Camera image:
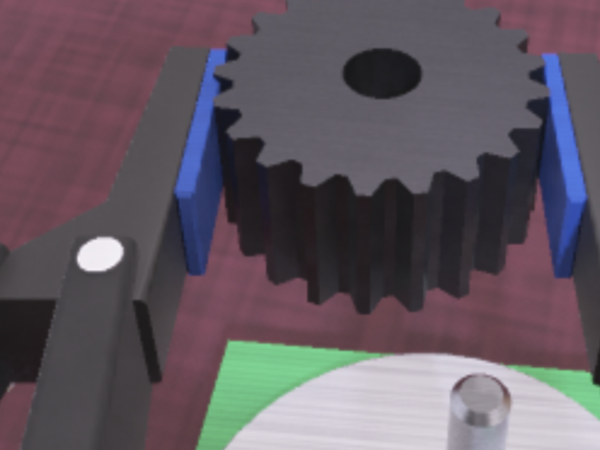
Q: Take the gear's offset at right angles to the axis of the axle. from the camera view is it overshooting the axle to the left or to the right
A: to the left

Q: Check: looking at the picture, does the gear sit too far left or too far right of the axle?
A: Too far left

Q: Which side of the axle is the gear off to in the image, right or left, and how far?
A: Left, 17.5 mm

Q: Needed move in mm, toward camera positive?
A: 1.8 mm

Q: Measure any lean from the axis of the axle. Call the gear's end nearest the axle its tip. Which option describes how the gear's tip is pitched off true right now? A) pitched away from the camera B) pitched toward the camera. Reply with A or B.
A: A

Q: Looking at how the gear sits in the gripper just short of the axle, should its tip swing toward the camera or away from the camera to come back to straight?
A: Its tip should swing 2.6° toward the camera.

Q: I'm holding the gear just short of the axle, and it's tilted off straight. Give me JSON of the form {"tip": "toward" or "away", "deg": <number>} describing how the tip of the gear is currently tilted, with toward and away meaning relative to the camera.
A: {"tip": "away", "deg": 2.6}
